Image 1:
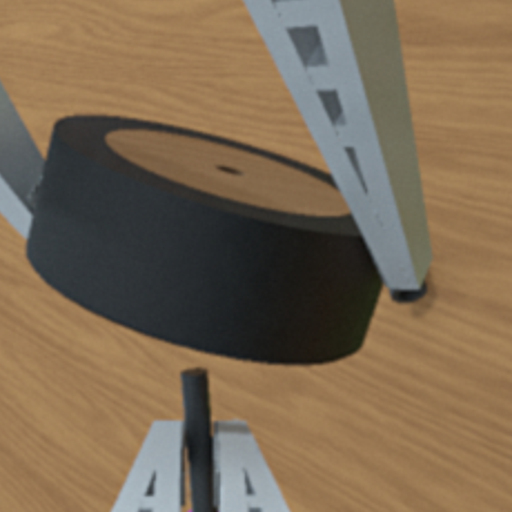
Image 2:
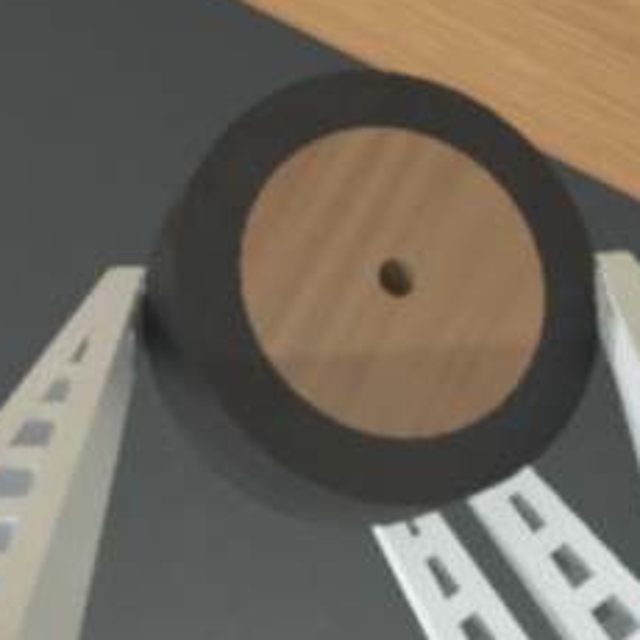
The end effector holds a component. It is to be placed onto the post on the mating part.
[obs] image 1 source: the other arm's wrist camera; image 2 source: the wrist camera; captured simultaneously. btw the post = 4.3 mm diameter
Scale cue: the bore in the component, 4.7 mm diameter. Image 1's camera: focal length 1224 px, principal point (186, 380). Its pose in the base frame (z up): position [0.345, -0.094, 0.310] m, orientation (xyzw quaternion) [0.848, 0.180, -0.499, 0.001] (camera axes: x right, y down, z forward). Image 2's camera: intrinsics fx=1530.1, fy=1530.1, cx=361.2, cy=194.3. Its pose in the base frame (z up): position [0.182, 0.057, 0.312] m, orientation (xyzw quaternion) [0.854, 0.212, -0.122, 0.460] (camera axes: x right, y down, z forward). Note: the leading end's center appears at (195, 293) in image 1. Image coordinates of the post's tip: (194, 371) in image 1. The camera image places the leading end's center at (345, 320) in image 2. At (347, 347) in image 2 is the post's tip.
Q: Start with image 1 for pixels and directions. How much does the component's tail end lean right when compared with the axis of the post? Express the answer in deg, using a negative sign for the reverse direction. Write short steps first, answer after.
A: Leading end at (195, 293)
10 mm back along its center line: (213, 231)
If it were straight, that would be at (190, 227)
The difference has a component of 22.4 px right
At about 6.71 px/mm, that's 22.4 / 6.71 = 3.3 mm
Its tail end leans asin(3.3 / 10) = 19° that way, so its leading end points left
So: 19
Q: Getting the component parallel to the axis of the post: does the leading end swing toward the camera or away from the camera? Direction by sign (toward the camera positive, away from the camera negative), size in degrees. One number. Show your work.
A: If it were straight, the component would be seen about 79° from end-on
It's seen about 73° from end-on
Its tail end leans 79 - 73 = 6° toward the camera, so its leading end points away from the camera
So: 6
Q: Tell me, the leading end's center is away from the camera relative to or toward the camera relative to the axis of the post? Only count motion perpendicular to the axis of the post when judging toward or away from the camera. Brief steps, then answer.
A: Leading end at (195, 293), post at (194, 371)
Gap along the axis ≈ 11.8 mm
Pushed straight on, it lands at (201, 368)
Its miss has a component of 2.6 px away from the camera
Scale that way ≈ 1.68 px/mm
Offset = 2.6 / 1.68 = 1.5 mm
So: Away
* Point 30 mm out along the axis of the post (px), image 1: (178, 173)
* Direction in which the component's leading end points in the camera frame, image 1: [-0.26, 0.90, 0.35]
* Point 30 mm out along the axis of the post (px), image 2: (342, 313)
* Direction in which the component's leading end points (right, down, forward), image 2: [-0.32, 0.33, 0.89]
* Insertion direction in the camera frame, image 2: [0.01, 0.23, 0.97]
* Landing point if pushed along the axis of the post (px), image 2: (347, 333)
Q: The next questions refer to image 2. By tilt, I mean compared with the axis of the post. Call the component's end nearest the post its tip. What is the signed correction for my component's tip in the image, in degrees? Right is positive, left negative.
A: 19°
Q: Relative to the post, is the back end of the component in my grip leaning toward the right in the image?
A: Yes
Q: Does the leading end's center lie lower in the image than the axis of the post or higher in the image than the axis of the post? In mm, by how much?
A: Higher, 1.9 mm
